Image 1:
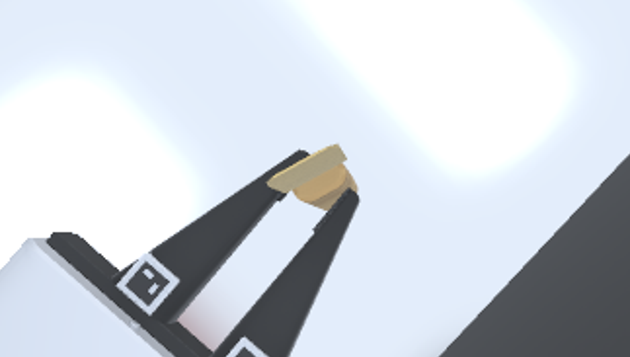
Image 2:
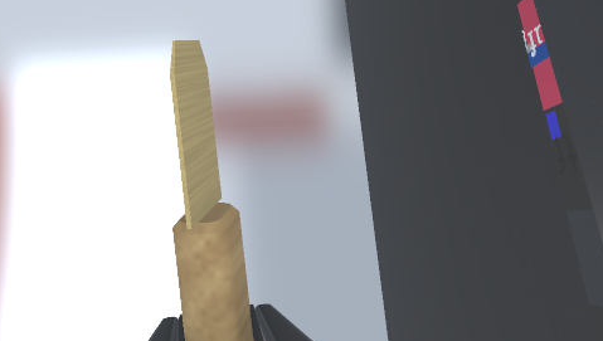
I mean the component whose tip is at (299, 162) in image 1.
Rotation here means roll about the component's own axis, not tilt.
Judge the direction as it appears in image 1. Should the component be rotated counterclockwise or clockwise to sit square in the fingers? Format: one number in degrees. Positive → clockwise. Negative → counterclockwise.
-21

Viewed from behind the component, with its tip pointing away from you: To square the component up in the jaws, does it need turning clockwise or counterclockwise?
Clockwise

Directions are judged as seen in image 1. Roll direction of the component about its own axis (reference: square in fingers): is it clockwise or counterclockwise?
Clockwise

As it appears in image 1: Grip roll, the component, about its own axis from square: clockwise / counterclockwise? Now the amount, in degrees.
21° clockwise
